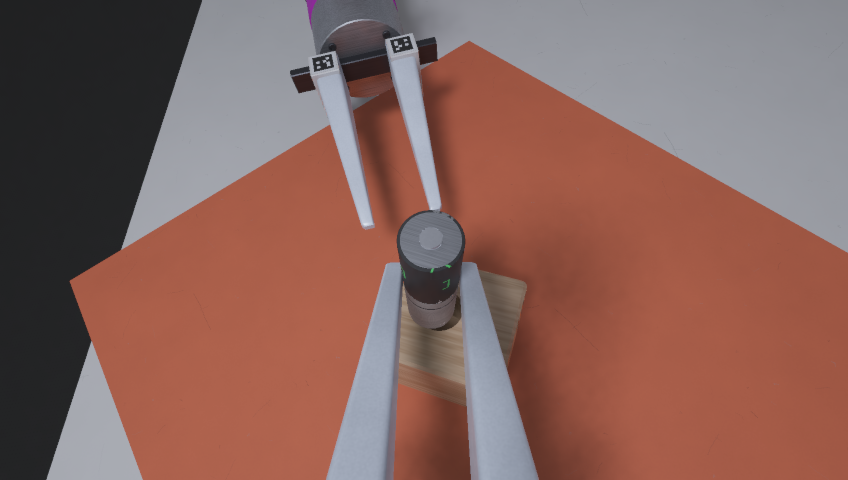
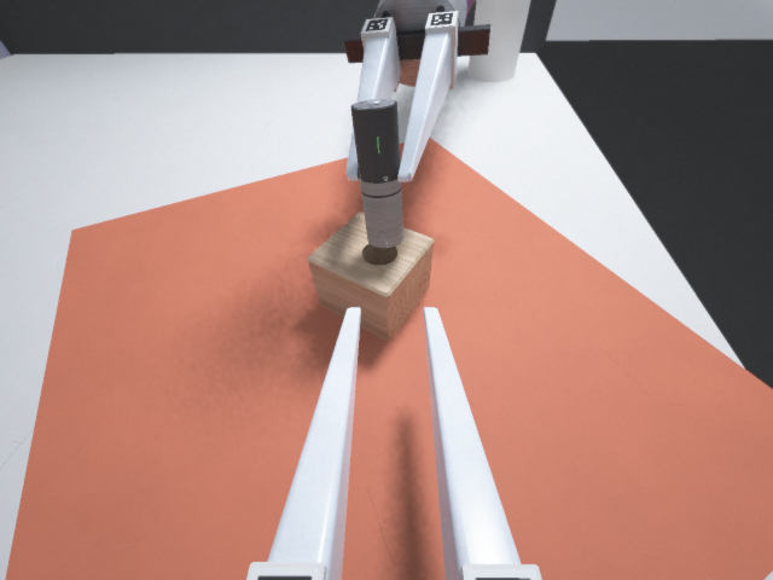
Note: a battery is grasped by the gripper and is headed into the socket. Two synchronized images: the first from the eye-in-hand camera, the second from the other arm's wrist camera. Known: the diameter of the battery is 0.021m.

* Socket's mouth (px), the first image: (440, 309)
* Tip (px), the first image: (431, 305)
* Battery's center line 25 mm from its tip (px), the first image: (431, 287)
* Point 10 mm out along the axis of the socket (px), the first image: (438, 299)
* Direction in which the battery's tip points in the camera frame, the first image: [0.02, 0.43, 0.90]
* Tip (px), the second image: (385, 238)
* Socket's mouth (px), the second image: (379, 252)
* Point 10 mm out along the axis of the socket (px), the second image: (378, 239)
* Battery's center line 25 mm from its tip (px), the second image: (382, 198)
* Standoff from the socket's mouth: 9.3 mm
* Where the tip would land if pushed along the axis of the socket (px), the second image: (386, 250)
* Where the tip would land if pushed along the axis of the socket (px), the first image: (433, 314)

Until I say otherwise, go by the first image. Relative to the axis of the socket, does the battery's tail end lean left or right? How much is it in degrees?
3° right

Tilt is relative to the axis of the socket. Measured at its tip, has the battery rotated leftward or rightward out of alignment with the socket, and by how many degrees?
Leftward, 3°

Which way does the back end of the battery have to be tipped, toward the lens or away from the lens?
Away from the lens

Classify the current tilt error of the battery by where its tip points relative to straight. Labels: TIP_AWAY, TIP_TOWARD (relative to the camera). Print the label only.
TIP_AWAY

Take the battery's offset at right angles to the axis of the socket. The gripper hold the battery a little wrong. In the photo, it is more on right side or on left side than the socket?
Left side

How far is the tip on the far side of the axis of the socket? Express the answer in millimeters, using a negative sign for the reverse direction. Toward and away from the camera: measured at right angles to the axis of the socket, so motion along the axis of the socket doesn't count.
-1.8

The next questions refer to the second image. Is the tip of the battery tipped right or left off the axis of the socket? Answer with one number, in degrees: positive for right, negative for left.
+2

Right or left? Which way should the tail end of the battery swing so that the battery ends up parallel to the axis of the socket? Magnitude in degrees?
2° right
